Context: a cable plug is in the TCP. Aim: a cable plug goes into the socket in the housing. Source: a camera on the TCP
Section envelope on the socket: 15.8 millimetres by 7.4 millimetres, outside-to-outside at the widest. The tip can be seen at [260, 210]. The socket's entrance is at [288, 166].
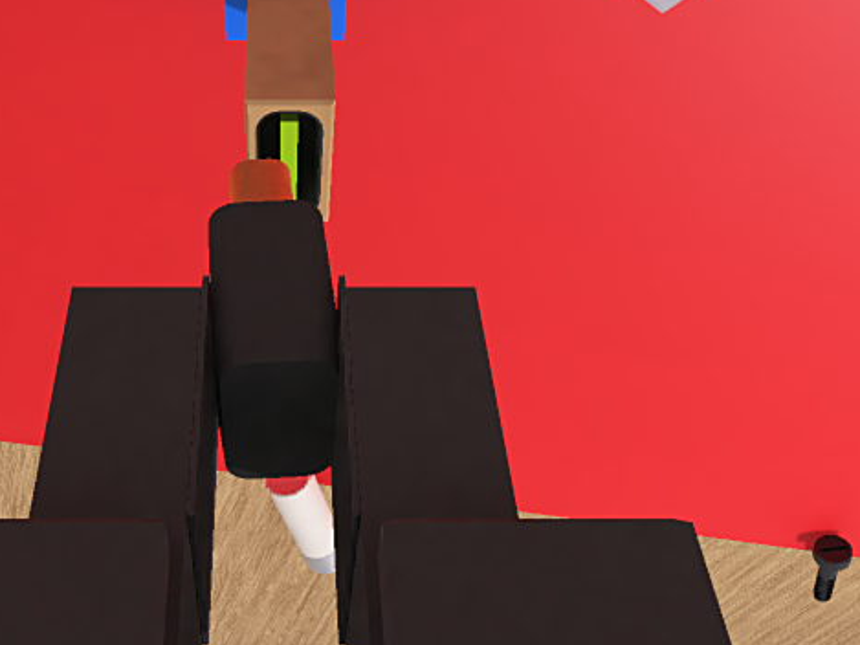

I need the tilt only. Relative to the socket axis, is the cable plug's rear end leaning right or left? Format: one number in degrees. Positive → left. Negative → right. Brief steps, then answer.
Tip at [260, 210]
30 mm back along its center line: [278, 417]
If it were straight, that would be at [258, 421]
The difference has a component of 20.8 px right
At about 10.36 px/mm, that's 20.8 / 10.36 = 2.0 mm
Its rear end leans asin(2.0 / 30) = 4° that way, so its tip points left
So: -4
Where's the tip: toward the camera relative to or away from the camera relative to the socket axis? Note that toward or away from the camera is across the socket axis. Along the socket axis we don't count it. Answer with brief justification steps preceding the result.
Tip at [260, 210], socket at [288, 166]
Gap along the axis ≈ 10.4 mm
Pushed straight in, it lands at [261, 153]
Its miss has a component of 13.7 px toward the camera
Scale that way ≈ 6.44 px/mm
Offset = 13.7 / 6.44 = 2.1 mm
So: toward
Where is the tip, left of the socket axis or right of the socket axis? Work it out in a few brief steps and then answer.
Tip at [260, 210], socket at [288, 166]
Gap along the axis ≈ 10.4 mm
Pushed straight in, it lands at [261, 153]
Its miss has a component of 27.6 px left
Scale that way ≈ 8.14 px/mm
Offset = 27.6 / 8.14 = 3.4 mm
So: left
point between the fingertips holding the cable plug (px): [273, 354]
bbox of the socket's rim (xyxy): [258, 113, 320, 214]
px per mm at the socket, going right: 8.1
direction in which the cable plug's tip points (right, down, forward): [-0.07, -0.77, 0.64]
